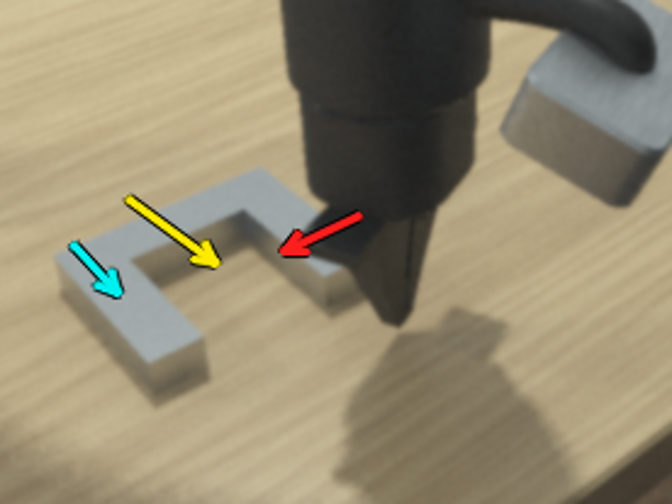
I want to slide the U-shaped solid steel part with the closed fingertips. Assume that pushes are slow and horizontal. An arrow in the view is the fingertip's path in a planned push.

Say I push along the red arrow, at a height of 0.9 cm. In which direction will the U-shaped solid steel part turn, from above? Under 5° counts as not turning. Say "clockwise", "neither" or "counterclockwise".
clockwise
